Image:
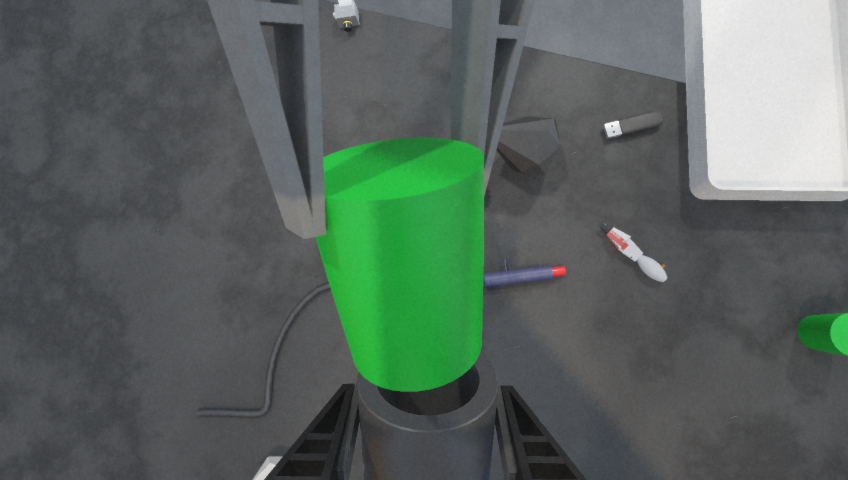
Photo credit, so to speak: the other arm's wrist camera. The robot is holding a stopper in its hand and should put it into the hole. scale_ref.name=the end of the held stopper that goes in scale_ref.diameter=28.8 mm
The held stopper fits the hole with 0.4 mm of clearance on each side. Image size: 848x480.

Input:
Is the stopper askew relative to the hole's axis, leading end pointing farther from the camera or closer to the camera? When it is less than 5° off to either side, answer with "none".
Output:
none

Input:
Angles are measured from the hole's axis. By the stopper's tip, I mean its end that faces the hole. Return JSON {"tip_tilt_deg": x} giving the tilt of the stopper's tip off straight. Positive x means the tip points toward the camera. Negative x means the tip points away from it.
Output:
{"tip_tilt_deg": -3}

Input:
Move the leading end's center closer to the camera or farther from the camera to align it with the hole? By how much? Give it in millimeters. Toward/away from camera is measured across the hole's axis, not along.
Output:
27.0 mm farther

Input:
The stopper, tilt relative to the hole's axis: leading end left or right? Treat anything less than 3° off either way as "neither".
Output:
Right

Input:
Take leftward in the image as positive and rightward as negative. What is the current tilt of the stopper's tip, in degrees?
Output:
-6°
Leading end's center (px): (417, 343)
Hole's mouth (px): (427, 376)
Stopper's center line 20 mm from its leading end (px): (405, 259)
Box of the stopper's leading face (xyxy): [353, 305, 481, 391]
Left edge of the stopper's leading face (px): (353, 348)
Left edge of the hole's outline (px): (376, 376)
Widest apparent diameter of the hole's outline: 103 px
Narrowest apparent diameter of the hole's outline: 71 px
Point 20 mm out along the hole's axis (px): (428, 318)
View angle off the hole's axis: 49°
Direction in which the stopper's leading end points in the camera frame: [0.10, 0.88, 0.47]
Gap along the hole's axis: 32.4 mm
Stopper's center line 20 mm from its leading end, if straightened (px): (417, 256)
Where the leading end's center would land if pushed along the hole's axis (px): (417, 455)
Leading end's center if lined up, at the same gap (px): (428, 277)
